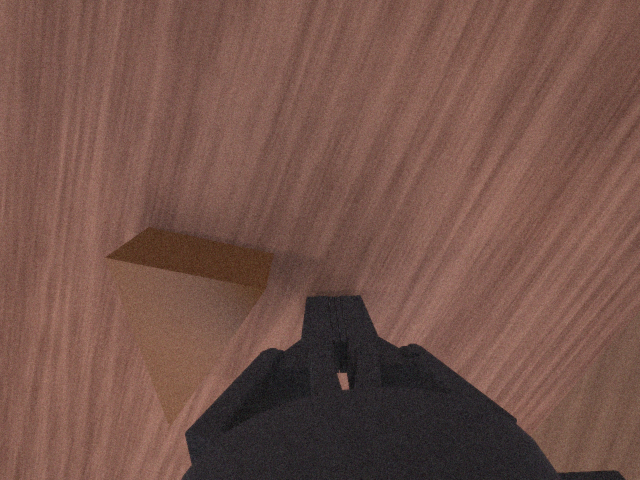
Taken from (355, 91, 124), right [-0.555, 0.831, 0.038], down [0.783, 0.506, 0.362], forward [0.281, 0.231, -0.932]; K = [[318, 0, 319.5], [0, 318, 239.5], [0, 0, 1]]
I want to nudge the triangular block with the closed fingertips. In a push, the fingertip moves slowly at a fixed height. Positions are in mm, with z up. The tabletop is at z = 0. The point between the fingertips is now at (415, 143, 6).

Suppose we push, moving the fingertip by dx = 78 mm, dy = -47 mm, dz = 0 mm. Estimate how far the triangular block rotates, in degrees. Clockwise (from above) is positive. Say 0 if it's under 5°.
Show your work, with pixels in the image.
The push goes from (333, 310) to (159, 384).
In the image, it goes mostly left.
The center of mass is at (194, 308). Projected to the push's height, it's at (201, 296).
The push's line passes below the center of mass.
Pushing left, below the center of mass, turns it clockwise.
Answer: 22

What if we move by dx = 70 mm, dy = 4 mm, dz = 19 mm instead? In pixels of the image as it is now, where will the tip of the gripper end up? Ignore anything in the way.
(256, 450)
